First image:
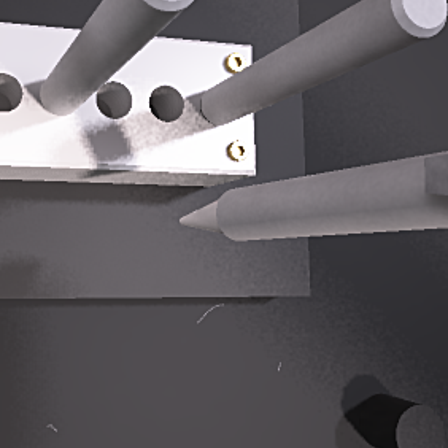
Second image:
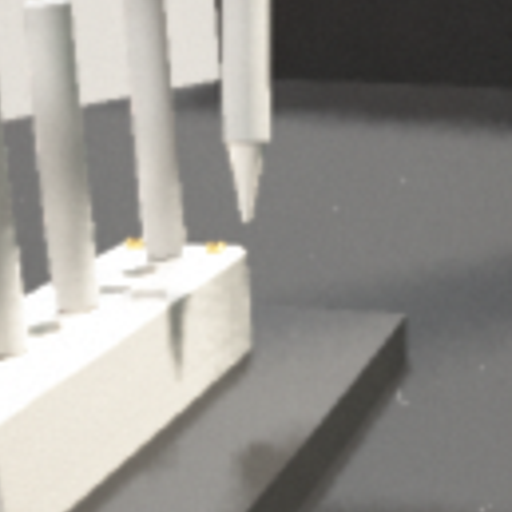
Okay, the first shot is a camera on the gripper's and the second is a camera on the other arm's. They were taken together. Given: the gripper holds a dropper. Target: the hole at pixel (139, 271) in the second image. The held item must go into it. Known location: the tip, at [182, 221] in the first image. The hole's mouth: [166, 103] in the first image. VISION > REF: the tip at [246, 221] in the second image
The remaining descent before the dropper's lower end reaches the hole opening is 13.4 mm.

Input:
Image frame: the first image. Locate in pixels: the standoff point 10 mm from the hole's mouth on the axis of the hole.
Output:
[184, 92]
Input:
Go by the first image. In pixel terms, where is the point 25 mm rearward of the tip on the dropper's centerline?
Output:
[269, 210]
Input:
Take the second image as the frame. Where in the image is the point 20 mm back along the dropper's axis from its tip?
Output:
[246, 125]
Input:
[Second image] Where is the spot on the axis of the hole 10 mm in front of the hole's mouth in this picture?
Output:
[134, 228]
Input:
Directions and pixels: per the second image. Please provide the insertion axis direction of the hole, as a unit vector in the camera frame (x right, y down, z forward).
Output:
[0.07, 0.98, 0.21]
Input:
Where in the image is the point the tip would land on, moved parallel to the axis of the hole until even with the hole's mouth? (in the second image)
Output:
[251, 282]
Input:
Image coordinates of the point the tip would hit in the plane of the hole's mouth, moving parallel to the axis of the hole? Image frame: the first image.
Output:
[158, 224]
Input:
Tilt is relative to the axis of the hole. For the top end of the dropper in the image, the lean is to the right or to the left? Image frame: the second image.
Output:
right
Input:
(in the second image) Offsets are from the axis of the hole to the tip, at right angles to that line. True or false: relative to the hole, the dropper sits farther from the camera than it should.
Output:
False
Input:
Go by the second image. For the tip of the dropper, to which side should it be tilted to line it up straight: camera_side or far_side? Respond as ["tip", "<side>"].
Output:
["tip", "far_side"]
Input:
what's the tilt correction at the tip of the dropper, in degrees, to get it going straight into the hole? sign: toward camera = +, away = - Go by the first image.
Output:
-11.4°
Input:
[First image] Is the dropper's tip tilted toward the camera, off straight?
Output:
Yes.
